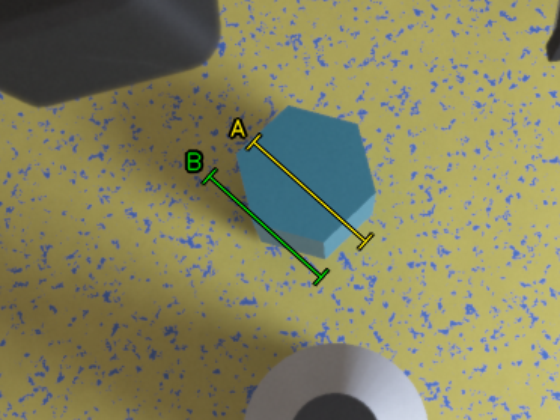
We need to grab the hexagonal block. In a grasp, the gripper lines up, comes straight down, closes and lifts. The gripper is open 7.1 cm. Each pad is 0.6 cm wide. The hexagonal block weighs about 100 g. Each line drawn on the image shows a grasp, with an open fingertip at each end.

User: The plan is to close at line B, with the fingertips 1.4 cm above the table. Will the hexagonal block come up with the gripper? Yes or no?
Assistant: No
